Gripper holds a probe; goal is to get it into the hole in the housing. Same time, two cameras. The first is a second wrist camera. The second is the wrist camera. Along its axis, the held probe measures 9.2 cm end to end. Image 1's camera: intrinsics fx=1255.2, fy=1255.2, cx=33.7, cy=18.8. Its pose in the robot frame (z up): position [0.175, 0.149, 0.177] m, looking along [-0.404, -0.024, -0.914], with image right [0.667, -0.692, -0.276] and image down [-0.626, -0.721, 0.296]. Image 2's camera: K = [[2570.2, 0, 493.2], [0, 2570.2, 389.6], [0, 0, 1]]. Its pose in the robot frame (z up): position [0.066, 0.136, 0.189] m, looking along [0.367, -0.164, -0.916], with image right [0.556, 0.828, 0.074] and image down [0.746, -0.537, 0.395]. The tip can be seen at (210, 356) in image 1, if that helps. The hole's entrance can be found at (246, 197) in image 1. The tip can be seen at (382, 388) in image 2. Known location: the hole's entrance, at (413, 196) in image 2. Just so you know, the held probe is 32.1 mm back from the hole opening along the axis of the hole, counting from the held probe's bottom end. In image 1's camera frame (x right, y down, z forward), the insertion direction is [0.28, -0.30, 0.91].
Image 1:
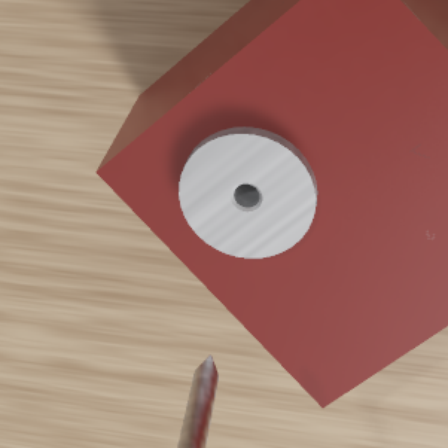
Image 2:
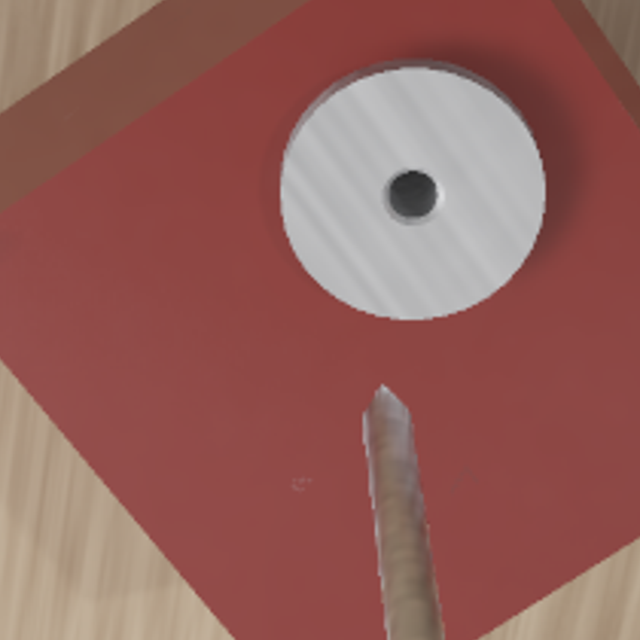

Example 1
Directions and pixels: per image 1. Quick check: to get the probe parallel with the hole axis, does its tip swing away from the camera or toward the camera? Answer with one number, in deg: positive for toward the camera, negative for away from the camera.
+2

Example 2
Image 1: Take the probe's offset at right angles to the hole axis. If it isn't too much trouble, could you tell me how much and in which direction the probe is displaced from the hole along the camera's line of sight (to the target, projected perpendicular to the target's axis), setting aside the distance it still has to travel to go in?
3.0 mm away from the camera

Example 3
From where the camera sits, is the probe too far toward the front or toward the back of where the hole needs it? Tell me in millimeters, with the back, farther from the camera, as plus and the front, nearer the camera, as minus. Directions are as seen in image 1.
+3.0 mm

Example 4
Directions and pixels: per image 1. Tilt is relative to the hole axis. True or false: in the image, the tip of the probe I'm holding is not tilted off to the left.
False

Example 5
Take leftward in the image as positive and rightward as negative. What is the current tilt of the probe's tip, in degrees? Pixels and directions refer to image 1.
2°

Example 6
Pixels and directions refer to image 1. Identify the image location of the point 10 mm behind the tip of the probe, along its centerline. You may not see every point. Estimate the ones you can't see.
(199, 410)

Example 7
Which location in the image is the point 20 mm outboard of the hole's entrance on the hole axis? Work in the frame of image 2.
(429, 309)

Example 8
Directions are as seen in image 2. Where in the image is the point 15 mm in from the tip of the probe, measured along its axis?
(400, 524)

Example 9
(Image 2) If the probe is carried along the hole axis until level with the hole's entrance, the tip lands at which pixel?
(365, 193)

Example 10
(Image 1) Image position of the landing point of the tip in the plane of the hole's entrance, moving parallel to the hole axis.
(247, 219)
